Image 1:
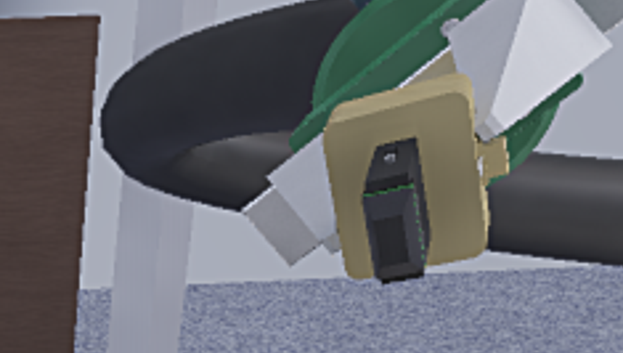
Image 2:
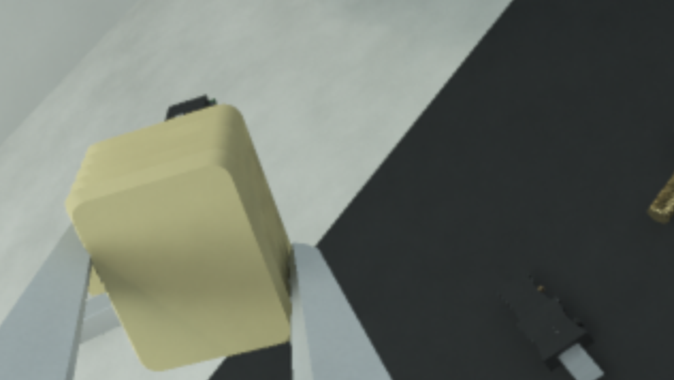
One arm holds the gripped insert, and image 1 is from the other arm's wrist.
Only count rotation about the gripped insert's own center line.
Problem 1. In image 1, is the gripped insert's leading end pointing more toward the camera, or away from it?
toward
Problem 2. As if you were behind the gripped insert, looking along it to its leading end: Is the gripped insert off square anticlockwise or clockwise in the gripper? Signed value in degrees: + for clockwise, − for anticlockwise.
-27
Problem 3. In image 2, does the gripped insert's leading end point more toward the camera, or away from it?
away
